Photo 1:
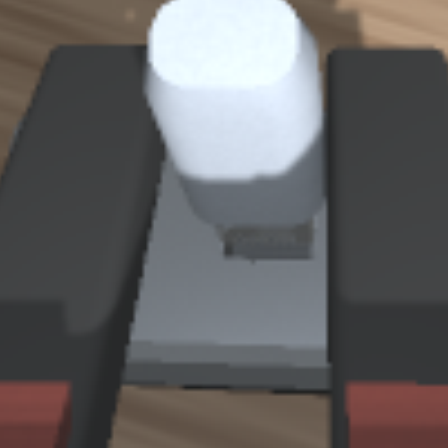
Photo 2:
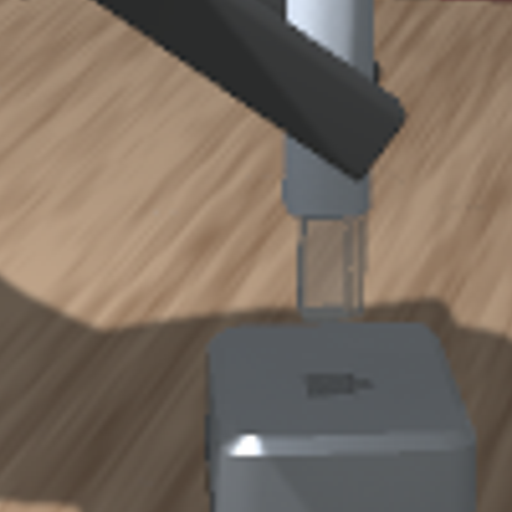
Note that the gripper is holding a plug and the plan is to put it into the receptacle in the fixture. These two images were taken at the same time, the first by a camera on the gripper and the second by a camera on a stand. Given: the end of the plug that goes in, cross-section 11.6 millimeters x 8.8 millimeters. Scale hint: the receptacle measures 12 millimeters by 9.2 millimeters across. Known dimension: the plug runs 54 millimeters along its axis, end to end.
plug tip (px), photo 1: (268, 218)
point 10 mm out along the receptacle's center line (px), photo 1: (266, 209)
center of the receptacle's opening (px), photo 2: (330, 384)
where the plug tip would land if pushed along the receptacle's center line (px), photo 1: (271, 242)
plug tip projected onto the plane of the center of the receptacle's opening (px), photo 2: (321, 385)
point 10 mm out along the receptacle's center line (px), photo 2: (332, 316)
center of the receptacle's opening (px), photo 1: (269, 233)
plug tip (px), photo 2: (323, 313)
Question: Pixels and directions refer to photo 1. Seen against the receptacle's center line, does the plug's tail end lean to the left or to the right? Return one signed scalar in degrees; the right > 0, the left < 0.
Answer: -2.1
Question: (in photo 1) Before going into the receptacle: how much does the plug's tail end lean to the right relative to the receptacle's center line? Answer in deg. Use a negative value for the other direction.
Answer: -2.1
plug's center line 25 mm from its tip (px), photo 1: (250, 148)
